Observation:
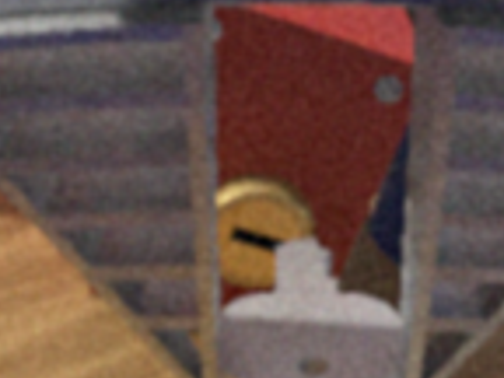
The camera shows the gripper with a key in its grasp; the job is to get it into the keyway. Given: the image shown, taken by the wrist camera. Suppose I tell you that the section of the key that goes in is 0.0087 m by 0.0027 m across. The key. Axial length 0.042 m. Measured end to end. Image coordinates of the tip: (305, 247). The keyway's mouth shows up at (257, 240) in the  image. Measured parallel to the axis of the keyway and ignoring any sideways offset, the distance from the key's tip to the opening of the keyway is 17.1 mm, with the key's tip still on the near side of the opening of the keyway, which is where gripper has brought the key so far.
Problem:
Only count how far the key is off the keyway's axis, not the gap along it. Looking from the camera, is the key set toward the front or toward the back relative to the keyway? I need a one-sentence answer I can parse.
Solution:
It is set toward the front.

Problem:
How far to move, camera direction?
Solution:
7 mm away from the camera.

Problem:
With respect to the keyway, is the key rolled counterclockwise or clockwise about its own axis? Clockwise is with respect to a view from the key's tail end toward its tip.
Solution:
Counterclockwise

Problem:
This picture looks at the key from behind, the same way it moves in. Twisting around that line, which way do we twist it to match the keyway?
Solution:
Clockwise.

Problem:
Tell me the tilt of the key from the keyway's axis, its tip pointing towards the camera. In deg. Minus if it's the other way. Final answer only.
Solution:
0

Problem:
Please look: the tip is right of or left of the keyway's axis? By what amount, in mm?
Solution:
Right, 8 mm

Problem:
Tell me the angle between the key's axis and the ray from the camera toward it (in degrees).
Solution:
26°

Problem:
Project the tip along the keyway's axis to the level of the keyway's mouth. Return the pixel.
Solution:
(302, 202)
